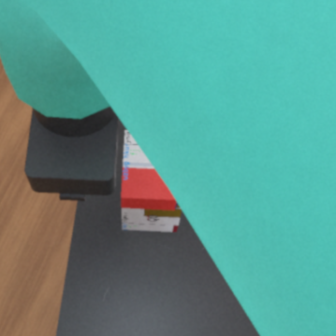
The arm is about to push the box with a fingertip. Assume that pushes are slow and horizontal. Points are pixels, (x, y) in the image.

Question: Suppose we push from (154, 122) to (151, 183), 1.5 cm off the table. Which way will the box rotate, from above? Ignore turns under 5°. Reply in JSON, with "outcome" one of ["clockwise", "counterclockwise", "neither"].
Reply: {"outcome": "neither"}
